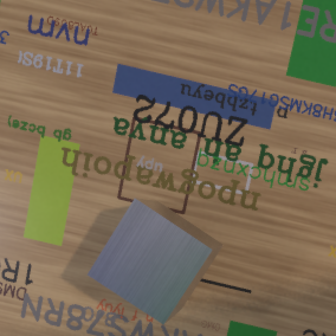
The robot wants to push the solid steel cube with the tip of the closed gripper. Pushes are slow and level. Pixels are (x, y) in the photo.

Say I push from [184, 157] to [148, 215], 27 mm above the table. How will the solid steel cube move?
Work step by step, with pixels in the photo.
In the photo, it goes mostly down.
The center of mass is at [160, 258].
The push's line passes left of the center of mass.
Pushing down, left of the center of mass, turns it counterclockwise.
Answer: It slides, and turns counterclockwise by about 25° (seen from above).
